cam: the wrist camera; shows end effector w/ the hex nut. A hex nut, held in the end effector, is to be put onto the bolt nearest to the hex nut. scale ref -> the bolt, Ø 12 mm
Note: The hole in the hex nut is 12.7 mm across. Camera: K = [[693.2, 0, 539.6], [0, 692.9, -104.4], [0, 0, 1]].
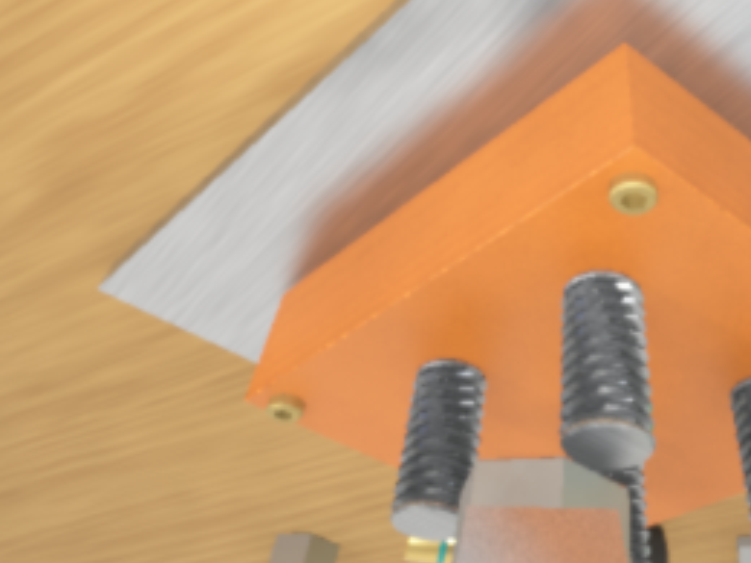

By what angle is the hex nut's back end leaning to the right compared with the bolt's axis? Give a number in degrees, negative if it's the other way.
-2
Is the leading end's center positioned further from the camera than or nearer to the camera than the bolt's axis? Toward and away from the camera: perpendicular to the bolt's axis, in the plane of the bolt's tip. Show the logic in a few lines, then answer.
Leading end at [542, 489], bolt at [607, 448]
Gap along the axis ≈ 1.1 mm
Pushed straight on, it lands at [542, 478]
Its miss has a component of 32.0 px further from the camera
Scale that way ≈ 3.72 px/mm
Offset = 32.0 / 3.72 = 8.6 mm
=> further
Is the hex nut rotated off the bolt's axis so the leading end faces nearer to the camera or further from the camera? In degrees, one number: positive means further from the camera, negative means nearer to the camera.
-2
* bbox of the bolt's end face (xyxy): [560, 425, 655, 470]
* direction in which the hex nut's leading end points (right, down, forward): [0.08, -0.53, 0.85]
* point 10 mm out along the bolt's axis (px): [611, 557]
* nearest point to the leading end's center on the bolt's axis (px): [608, 459]
